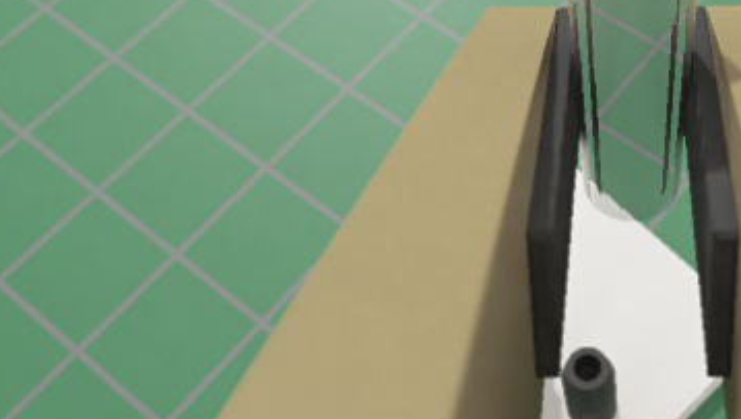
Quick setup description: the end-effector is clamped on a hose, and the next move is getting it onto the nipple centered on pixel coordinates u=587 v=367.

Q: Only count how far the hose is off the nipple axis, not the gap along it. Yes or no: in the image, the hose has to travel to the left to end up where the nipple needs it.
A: Yes
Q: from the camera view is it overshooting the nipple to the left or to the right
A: to the right
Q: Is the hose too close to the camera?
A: No.
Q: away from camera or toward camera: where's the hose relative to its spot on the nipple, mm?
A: away from camera, 9.4 mm
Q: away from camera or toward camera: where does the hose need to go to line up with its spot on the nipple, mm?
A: toward camera, 9.4 mm
